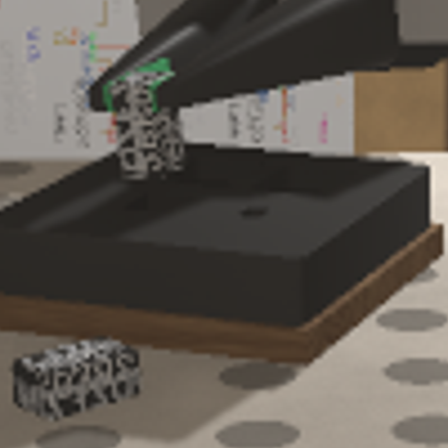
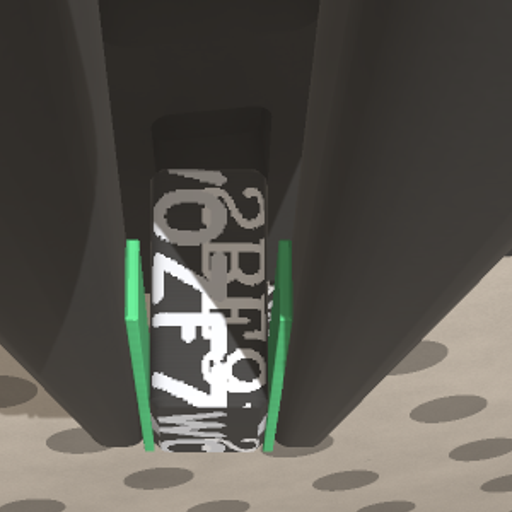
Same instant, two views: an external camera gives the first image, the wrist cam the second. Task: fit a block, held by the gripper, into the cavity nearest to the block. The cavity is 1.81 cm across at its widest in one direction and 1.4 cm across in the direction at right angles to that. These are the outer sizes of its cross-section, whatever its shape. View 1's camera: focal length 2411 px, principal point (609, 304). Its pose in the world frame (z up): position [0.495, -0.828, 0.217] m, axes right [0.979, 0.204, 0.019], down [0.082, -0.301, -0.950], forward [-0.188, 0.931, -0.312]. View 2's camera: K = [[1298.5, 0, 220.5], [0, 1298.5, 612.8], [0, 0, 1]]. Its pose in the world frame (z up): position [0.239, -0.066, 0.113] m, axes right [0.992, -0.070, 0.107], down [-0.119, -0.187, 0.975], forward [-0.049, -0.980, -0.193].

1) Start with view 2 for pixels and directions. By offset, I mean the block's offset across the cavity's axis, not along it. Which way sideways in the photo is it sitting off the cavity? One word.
left
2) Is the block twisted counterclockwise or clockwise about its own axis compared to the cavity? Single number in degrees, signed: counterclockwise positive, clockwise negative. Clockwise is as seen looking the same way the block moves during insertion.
-0.7
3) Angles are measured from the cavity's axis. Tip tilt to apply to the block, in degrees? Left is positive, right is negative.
+6.1°
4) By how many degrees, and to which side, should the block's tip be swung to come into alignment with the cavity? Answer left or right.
6.1 degrees, left
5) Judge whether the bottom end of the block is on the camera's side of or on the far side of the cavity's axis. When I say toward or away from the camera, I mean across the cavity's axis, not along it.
camera's side
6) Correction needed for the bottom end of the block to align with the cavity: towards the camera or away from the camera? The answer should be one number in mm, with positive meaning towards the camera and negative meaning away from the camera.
-3
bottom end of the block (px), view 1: (155, 173)
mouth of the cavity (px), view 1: (155, 202)
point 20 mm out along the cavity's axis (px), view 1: (153, 134)
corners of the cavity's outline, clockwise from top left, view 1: (118, 208), (147, 192), (192, 196), (164, 213)
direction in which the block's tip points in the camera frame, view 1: [0.08, 0.96, 0.28]
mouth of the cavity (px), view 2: (212, 153)
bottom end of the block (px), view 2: (208, 203)
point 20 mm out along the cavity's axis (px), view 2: (230, 308)
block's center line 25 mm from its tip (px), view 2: (208, 406)
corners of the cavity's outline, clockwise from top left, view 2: (149, 116), (272, 104), (267, 186), (158, 197)
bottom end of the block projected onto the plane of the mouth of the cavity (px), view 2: (201, 142)
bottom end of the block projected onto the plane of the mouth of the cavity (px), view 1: (156, 199)
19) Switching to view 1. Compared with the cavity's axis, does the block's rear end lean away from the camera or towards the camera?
away
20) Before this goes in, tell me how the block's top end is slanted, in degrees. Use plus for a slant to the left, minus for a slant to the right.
+5.4°
